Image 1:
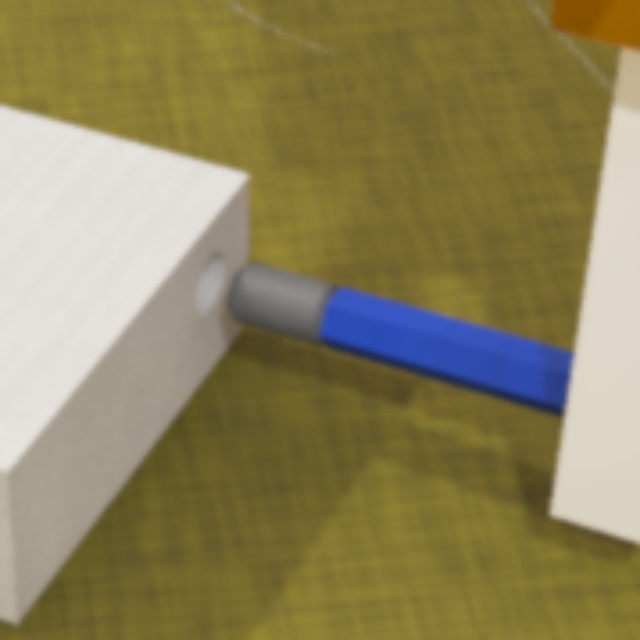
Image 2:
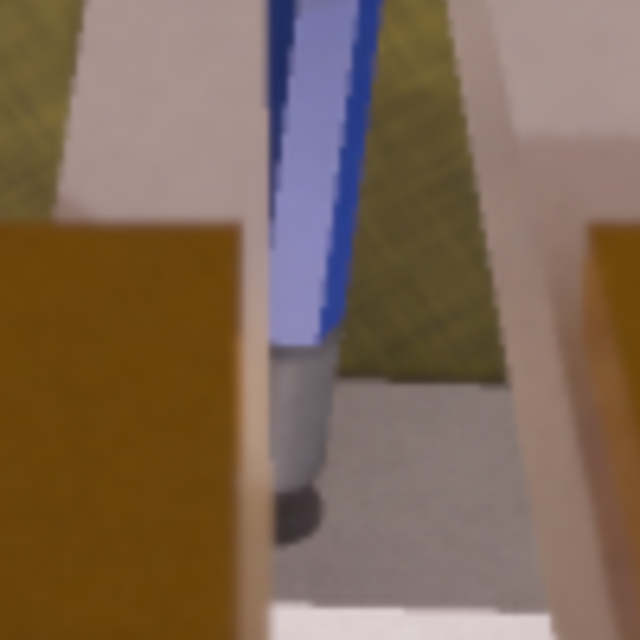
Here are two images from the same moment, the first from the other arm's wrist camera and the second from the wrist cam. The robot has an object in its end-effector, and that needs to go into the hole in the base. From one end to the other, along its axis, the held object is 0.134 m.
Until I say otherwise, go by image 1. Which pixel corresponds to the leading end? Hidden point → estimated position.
(239, 290)

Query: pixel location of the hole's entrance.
(211, 282)

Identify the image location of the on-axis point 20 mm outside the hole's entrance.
(357, 325)

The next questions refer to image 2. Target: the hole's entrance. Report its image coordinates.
(266, 506)

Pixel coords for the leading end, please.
(270, 462)

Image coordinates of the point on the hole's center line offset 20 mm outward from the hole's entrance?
(276, 270)

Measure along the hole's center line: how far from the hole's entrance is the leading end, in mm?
4.0 mm

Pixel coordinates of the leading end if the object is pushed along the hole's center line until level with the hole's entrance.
(268, 507)

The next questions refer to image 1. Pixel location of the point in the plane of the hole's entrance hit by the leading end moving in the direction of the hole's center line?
(210, 281)

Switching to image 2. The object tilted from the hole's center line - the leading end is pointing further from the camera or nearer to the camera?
further

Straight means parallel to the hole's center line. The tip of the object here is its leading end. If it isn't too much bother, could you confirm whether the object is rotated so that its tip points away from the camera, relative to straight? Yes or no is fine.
Yes

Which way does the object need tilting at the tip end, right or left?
Right

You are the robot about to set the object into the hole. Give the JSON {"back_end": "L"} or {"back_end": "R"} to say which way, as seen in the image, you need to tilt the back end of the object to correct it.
{"back_end": "L"}

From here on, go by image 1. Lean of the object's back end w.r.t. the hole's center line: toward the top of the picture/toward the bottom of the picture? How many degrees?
0°
